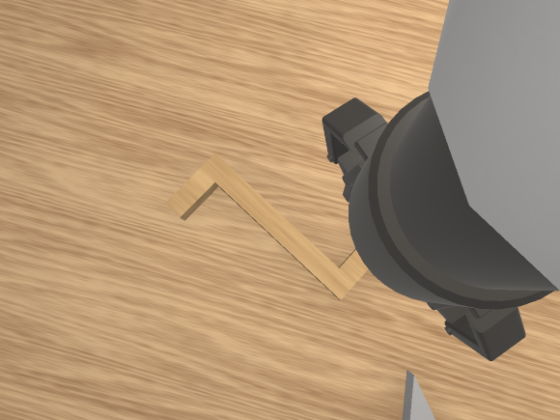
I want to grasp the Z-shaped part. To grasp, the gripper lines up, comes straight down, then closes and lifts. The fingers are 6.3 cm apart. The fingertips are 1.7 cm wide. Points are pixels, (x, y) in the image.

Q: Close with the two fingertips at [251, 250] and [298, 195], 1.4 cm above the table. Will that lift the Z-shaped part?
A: Yes
